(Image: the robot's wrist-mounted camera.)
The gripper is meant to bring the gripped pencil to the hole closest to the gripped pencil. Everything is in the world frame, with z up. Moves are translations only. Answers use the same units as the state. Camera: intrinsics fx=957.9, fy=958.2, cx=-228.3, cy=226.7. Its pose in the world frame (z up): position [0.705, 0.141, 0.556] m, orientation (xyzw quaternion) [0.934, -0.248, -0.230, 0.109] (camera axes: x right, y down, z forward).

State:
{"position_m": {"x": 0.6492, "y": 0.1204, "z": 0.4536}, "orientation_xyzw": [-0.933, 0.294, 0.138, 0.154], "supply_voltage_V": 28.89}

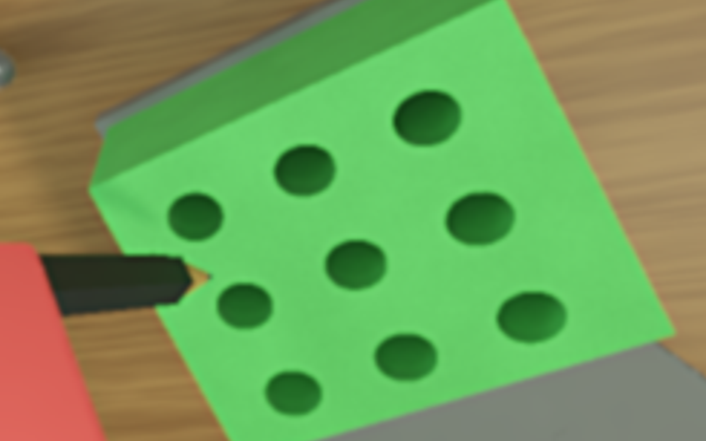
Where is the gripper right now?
{"x": 0.6492, "y": 0.1204, "z": 0.4536}

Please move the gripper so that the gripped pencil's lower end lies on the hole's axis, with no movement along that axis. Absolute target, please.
{"x": 0.6497, "y": 0.1276, "z": 0.4536}
